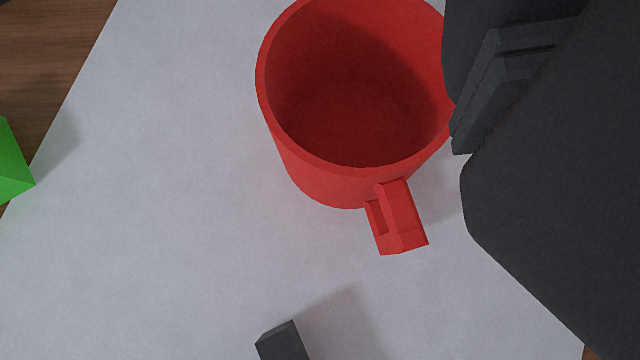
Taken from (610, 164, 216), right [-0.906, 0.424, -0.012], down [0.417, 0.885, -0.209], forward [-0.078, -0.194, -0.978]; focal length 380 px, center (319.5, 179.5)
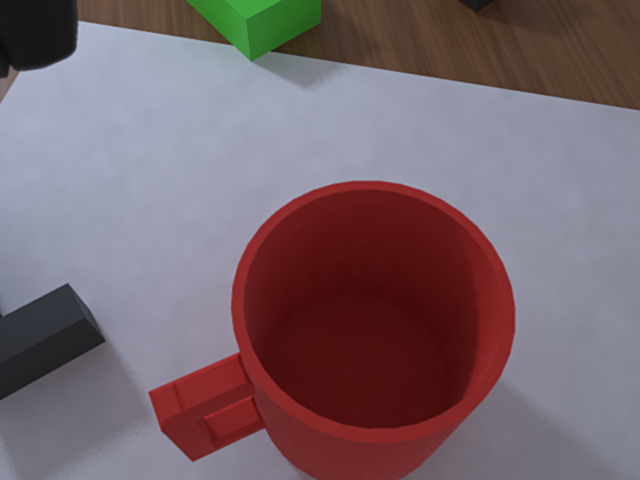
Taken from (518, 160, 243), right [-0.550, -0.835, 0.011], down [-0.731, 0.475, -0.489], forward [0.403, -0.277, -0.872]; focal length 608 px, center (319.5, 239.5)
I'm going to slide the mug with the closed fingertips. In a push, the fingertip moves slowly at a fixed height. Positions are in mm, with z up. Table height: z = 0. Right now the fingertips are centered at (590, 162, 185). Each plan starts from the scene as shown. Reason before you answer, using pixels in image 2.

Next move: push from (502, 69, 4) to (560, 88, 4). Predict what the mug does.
Center of mass: (345, 359)
Path: (541, 469) to (406, 368)
Looking along the push, its line passes 22 mm right of the center of mass.
Pushing on the right turns it counterclockwise.
Answer: It slides, and turns counterclockwise by about 25° (seen from above).

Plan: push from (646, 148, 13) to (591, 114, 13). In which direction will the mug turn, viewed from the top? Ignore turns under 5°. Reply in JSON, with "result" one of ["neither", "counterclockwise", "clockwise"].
Center of mass: (345, 359)
Path: (170, 271) to (309, 332)
Looking along the push, its line passes 11 mm left of the center of mass.
Pushing on the left turns it clockwise.
Answer: {"result": "clockwise"}

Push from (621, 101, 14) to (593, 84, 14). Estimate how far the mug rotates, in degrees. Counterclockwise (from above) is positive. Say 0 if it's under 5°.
Center of mass: (345, 359)
Path: (296, 260) to (368, 290)
Looking along the push, its line passes 38 mm left of the center of mass.
Pushing on the left turns it clockwise.
Answer: -21
